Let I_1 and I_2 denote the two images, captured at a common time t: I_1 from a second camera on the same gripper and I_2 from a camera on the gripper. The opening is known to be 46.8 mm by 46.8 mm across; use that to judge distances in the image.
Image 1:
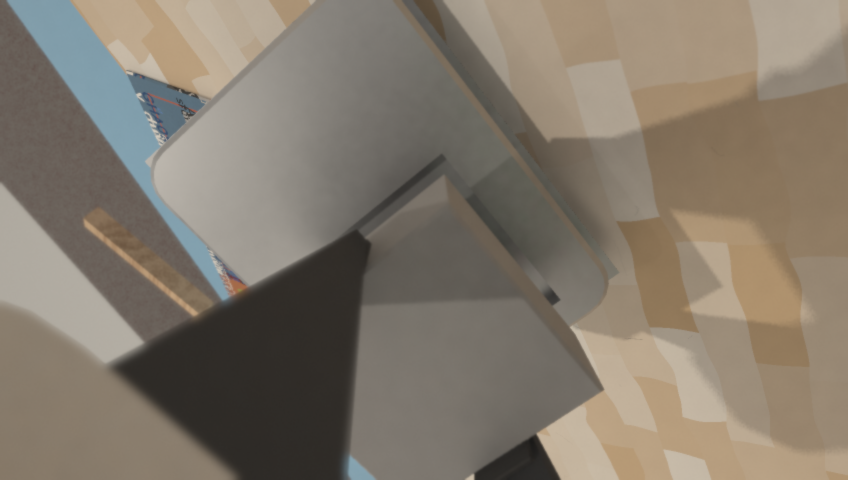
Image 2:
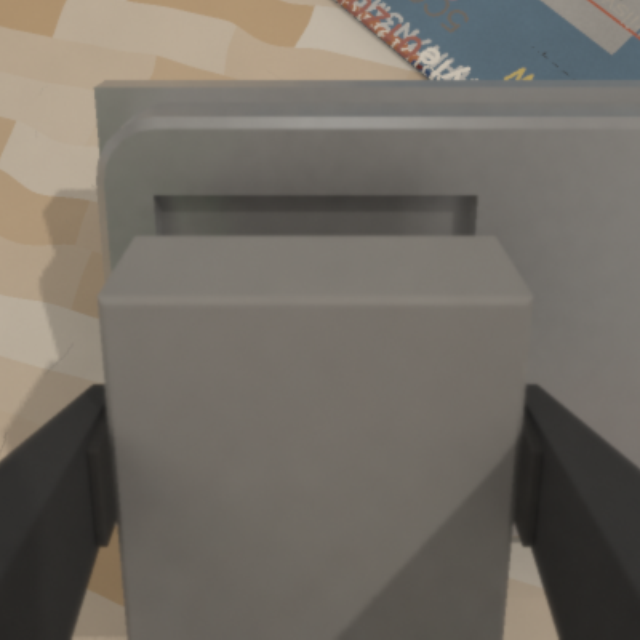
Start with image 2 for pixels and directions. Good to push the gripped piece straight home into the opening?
Yes. It's lined up and straight, so guide it straight in.
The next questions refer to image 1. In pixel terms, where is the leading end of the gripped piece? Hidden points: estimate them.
(427,319)
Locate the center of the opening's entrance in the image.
(427,287)
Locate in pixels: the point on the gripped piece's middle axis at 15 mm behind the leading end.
(428,356)
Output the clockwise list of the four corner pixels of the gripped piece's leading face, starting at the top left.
(282,306), (443,178), (569,331), (414,437)
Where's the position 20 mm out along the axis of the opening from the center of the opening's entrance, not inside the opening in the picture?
(427,327)
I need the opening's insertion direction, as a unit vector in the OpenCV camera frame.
[0.00, -0.33, 0.94]
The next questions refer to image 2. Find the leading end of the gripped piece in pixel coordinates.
(315,393)
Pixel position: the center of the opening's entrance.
(315,342)
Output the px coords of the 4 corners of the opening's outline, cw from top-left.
(153,194), (477,194), (460,474), (171,474)
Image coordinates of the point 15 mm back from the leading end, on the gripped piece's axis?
(315,453)
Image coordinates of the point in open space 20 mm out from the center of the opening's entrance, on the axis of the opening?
(315,407)
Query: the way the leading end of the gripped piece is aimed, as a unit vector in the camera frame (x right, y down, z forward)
[0.00, -0.33, 0.94]
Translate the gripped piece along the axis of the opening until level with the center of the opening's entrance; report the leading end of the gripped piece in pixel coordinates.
(315,342)
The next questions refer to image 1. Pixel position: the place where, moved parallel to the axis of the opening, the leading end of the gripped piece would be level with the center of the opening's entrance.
(427,288)
